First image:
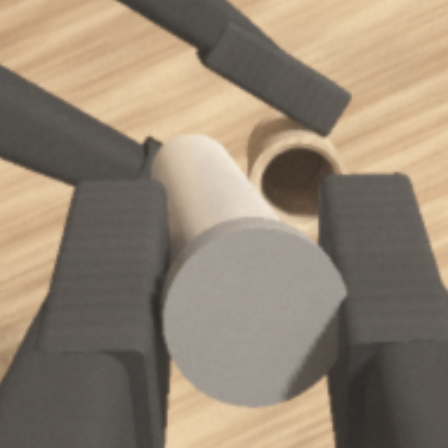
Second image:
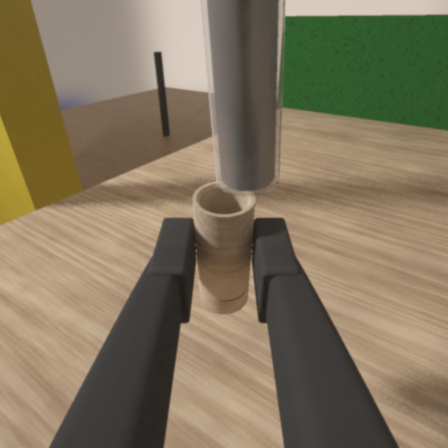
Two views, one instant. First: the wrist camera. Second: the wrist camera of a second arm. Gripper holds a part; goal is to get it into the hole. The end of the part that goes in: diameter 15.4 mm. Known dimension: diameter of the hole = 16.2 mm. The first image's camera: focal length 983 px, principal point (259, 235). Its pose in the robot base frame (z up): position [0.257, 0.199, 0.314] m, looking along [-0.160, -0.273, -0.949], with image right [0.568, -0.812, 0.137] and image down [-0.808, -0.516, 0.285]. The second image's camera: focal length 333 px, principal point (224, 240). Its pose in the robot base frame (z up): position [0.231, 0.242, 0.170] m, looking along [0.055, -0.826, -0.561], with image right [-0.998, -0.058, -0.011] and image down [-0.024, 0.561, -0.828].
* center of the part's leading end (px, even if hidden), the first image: (191, 174)
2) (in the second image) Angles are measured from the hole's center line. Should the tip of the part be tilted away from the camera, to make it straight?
Yes
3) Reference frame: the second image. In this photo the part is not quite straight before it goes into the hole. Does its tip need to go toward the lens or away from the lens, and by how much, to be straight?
Away from the lens, 5.3°
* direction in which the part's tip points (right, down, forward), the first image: [-0.14, -0.22, 0.97]
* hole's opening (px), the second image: (223, 197)
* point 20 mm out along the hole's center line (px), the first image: (306, 206)
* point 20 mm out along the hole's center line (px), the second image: (223, 140)
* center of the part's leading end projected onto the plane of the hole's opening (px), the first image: (195, 158)
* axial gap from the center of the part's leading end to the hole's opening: 18.9 mm
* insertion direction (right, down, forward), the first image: [-0.02, -0.23, 0.97]
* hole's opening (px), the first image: (299, 187)
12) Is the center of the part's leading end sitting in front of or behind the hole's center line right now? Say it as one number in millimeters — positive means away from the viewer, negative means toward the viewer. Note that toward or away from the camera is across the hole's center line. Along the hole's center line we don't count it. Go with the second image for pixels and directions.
-21.0
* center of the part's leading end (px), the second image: (248, 182)
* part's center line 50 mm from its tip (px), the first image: (218, 232)
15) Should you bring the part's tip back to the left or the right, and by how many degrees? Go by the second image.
The left, 4.2°
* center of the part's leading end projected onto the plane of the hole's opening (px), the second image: (244, 240)
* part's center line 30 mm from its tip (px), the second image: (243, 42)
